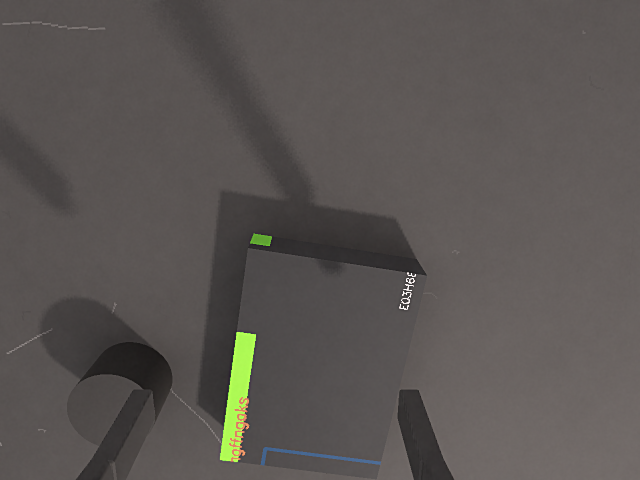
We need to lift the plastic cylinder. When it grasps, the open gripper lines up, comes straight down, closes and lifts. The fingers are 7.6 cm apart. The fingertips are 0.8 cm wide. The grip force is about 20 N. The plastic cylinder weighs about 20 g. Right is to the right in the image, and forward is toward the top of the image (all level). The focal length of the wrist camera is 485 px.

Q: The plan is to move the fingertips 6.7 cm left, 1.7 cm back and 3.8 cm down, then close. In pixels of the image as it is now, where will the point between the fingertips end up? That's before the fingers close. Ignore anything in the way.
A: [113, 383]

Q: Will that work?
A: Yes
